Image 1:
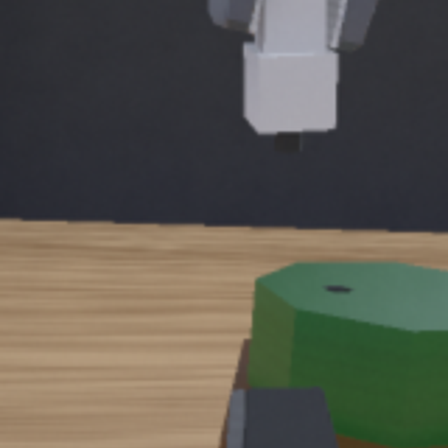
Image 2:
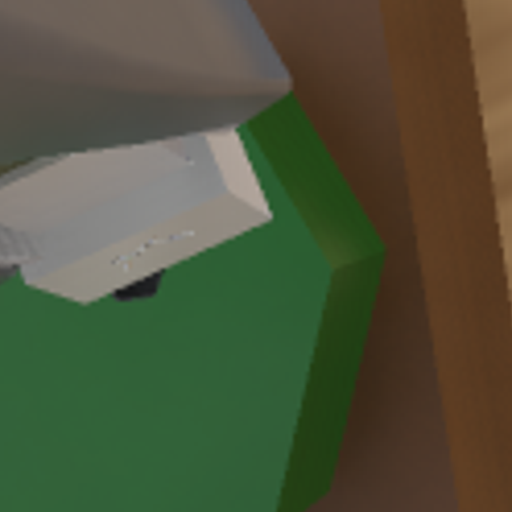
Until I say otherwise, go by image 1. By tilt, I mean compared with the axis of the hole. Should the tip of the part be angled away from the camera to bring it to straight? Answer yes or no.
no

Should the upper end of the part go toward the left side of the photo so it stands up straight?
No

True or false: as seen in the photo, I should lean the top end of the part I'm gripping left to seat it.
False

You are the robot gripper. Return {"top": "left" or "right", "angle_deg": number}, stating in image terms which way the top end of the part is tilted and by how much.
{"top": "left", "angle_deg": 3}

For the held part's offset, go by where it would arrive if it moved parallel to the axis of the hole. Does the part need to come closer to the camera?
No.

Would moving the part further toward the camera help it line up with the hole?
No

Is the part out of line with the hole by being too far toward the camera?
Yes

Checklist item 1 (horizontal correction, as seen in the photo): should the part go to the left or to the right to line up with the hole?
Right

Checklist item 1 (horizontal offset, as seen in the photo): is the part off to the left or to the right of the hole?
Left
